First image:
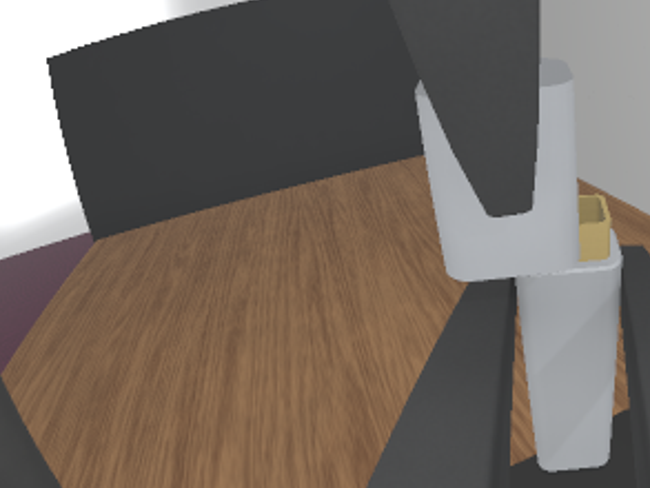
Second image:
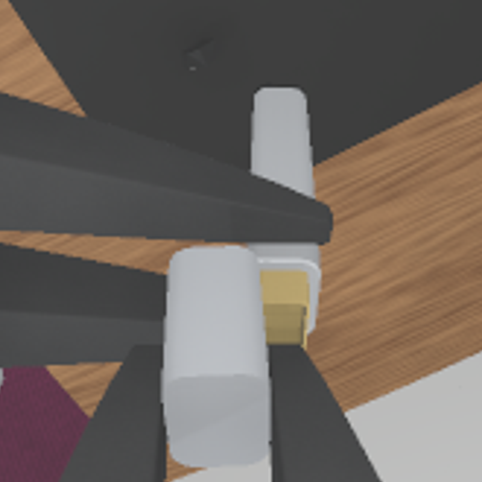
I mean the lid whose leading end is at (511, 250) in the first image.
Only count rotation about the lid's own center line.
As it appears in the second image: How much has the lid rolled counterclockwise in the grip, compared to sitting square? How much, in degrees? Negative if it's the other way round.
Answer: +2
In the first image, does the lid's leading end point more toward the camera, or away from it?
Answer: Away
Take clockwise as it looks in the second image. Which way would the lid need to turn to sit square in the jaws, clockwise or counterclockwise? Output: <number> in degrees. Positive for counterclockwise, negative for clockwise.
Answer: -2
